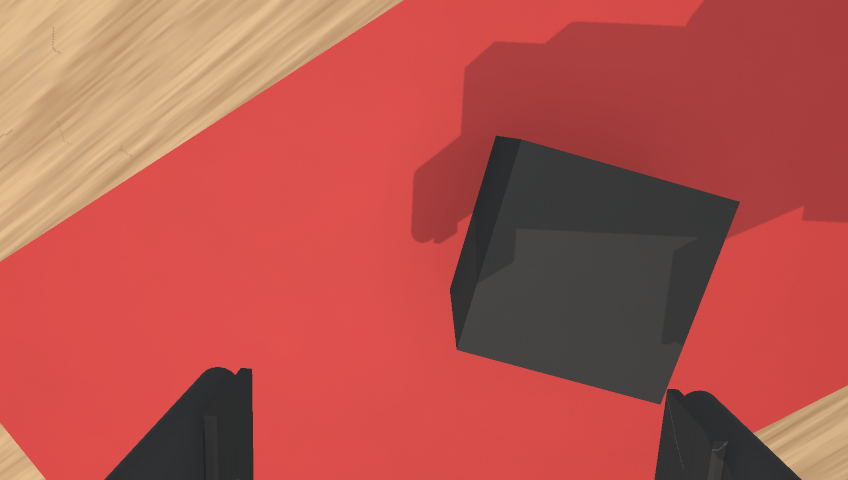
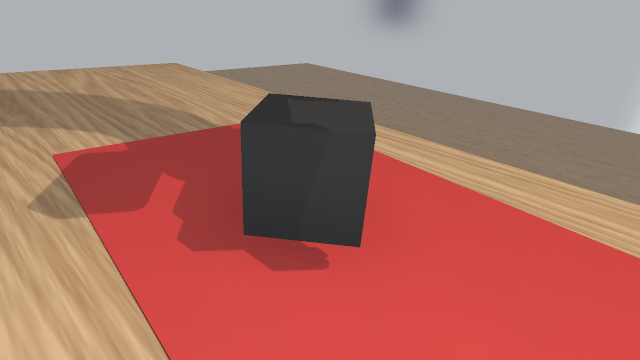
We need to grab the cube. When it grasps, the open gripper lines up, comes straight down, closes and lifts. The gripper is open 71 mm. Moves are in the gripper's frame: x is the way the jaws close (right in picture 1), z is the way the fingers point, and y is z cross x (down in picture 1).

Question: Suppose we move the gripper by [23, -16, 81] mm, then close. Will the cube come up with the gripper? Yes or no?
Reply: No

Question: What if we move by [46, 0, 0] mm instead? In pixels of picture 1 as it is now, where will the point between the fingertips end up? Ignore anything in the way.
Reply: [716, 455]

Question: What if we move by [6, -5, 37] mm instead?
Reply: [474, 338]

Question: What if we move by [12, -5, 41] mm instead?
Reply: [500, 333]

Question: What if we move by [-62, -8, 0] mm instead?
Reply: [102, 381]
